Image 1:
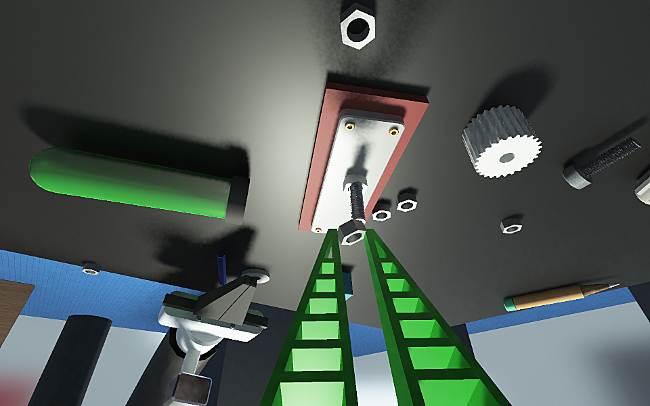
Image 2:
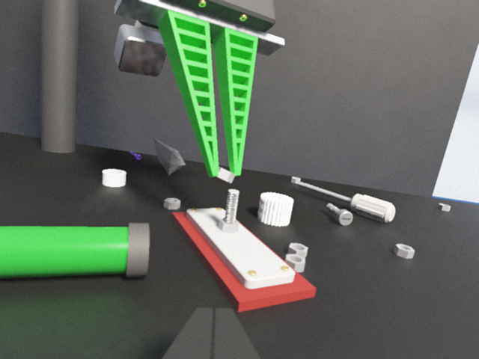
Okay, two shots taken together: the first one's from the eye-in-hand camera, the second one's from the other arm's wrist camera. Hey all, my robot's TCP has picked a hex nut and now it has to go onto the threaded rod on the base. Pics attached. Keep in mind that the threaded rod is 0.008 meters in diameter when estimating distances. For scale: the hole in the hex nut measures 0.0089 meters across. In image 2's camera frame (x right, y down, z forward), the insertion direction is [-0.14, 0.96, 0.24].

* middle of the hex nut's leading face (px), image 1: [348, 226]
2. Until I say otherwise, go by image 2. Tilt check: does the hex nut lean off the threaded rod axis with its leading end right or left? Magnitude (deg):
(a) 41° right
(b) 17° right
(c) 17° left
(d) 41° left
c
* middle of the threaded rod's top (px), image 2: [233, 190]
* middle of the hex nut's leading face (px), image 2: [222, 178]
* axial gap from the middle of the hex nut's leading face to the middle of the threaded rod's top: 7.1 mm
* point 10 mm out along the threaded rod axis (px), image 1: [360, 238]
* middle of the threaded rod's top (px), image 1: [358, 222]
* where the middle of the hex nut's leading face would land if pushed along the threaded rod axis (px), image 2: [220, 188]
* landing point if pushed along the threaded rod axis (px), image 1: [347, 215]
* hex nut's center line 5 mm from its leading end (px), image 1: [352, 234]
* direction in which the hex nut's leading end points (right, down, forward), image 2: [-0.43, 0.90, 0.04]
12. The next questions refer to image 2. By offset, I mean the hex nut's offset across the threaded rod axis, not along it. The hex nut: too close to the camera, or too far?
Too far
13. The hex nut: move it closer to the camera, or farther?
Closer
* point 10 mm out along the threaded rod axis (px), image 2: [235, 177]
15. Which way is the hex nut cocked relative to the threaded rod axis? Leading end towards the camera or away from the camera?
towards
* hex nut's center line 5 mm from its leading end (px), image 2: [225, 172]
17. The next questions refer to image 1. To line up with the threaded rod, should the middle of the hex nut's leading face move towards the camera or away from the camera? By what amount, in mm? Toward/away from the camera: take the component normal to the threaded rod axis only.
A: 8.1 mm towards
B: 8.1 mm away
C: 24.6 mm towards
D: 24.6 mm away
B
